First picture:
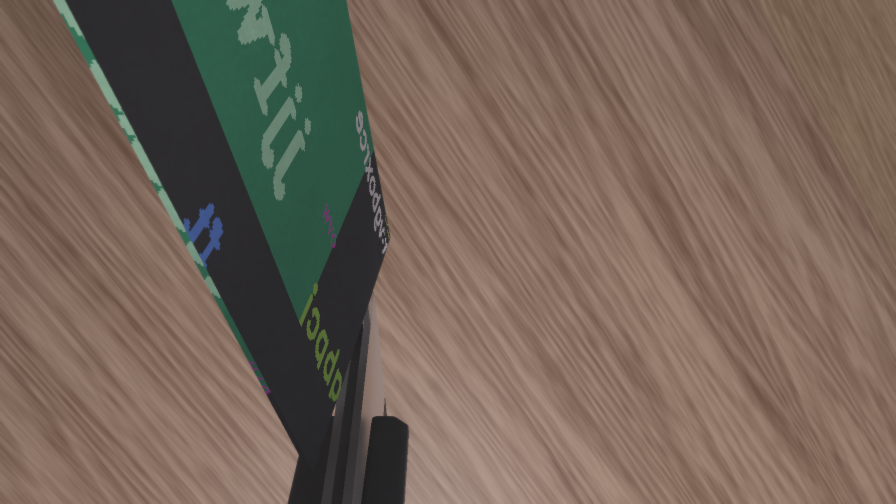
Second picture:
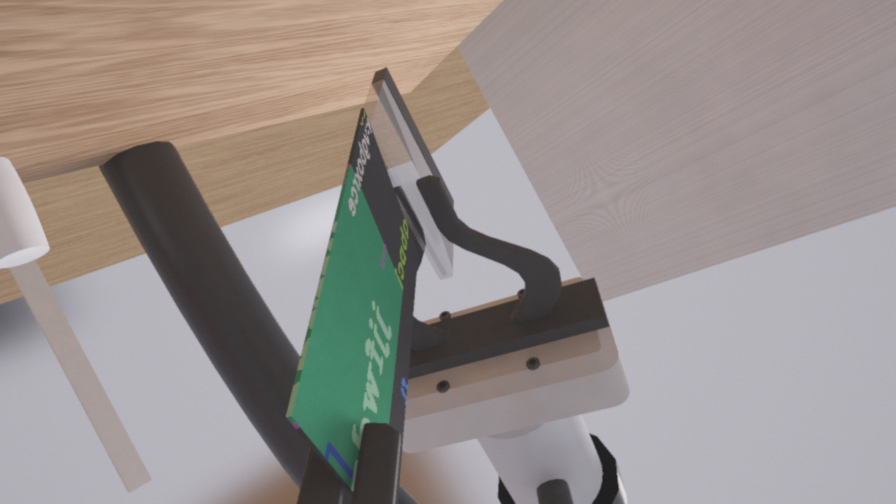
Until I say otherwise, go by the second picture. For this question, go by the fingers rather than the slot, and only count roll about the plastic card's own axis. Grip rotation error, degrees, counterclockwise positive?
+13°
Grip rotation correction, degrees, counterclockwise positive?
-13°
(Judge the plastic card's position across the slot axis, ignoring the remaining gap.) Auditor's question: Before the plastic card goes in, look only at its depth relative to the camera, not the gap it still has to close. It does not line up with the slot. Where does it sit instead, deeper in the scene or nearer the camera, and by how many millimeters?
Nearer the camera, 9.1 mm
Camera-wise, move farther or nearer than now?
Farther
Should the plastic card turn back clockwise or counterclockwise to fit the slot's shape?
counterclockwise
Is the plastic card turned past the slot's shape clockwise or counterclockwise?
clockwise
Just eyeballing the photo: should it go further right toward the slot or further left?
It should go further right.
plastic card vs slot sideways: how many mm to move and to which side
5.4 mm, right
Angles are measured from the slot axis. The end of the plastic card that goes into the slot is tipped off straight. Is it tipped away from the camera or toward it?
toward
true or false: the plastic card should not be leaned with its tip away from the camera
false
